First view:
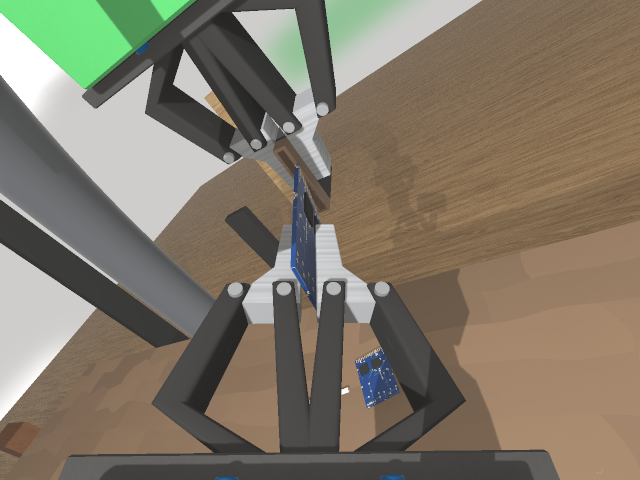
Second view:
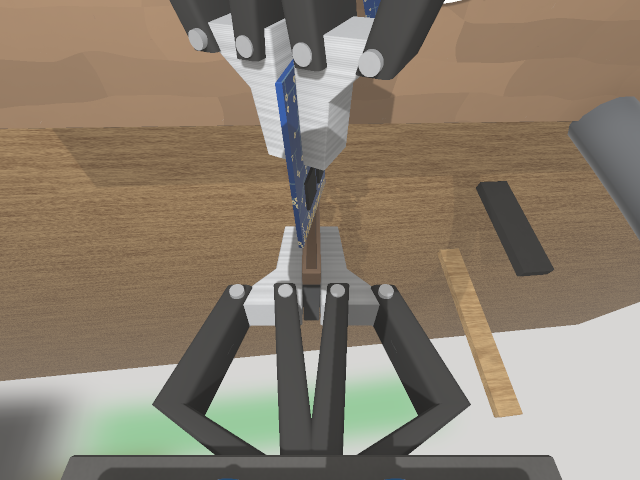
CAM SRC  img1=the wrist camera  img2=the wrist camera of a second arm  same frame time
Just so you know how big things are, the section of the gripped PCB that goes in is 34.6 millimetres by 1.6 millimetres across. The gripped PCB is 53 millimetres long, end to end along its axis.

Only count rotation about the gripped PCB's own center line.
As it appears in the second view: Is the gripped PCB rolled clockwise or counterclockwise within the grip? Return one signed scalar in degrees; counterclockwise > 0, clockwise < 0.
17
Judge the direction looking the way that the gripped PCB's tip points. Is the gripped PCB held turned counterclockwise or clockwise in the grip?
counterclockwise
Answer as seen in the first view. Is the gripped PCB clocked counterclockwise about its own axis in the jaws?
yes
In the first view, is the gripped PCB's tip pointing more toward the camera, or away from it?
away
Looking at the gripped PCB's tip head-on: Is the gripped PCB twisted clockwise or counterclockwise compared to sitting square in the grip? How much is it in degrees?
17 degrees clockwise
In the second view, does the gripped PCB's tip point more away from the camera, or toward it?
away
